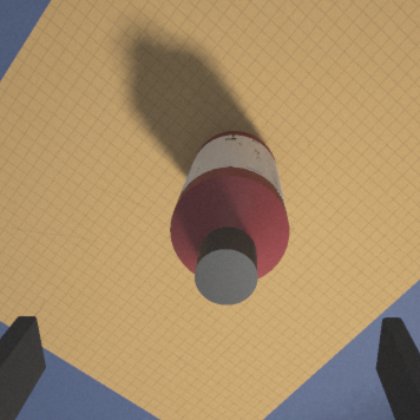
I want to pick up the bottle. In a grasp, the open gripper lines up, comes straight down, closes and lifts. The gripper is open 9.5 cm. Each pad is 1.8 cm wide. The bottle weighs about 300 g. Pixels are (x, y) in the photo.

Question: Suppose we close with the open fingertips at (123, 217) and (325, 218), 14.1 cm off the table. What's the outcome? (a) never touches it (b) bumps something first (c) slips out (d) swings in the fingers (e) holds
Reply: c
